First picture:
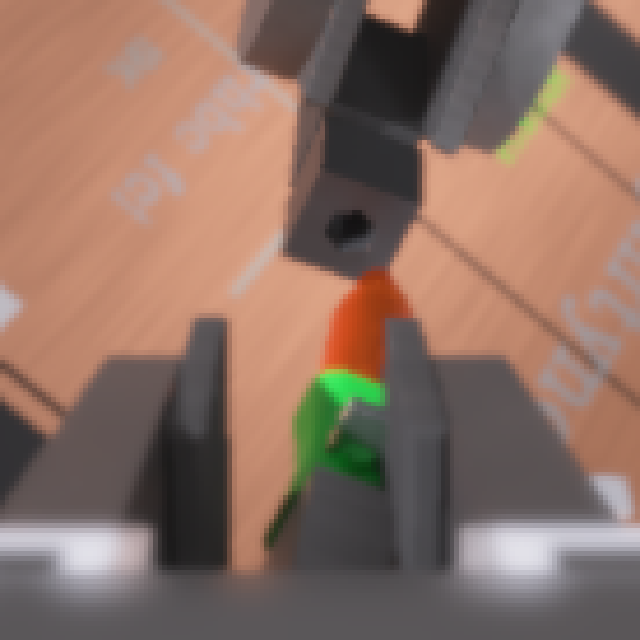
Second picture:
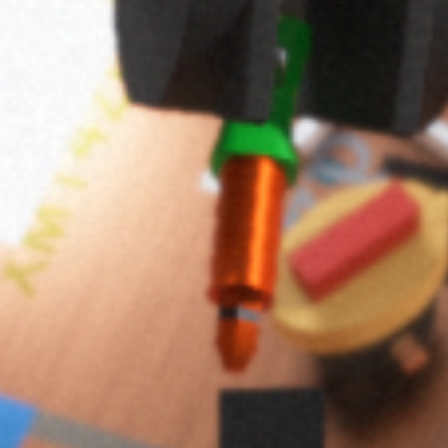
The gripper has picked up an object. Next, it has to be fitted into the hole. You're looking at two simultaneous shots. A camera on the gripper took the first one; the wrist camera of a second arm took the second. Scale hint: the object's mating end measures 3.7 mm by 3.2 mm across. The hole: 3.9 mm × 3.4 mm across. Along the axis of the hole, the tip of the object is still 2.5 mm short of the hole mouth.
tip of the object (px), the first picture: x=380, y=276
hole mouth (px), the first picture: x=350, y=231
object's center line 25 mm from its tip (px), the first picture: x=329, y=523
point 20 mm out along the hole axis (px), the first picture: x=335, y=429
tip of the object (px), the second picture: x=233, y=371
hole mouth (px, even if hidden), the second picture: x=271, y=401
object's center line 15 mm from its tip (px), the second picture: x=252, y=178
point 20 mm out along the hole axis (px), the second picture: x=269, y=142
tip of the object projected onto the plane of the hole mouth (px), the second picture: x=233, y=404
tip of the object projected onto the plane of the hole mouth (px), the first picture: x=381, y=254

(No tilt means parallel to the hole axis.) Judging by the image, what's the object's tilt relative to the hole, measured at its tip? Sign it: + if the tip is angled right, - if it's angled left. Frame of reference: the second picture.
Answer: -5.9°

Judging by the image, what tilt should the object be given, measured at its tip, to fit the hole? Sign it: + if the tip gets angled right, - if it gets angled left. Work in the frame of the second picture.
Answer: 5.9°

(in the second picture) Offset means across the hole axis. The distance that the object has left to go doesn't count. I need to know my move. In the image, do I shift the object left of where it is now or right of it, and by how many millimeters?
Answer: Right of it, 2.8 mm

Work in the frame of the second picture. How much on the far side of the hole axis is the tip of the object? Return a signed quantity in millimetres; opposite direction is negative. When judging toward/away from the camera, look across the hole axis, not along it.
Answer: 1.0

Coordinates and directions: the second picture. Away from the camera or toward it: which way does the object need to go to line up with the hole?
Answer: toward

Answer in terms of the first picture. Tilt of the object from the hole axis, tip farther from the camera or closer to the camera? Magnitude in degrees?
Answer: farther, 3.0°

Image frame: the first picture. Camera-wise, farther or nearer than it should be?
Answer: Farther

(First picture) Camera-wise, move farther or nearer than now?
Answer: Nearer
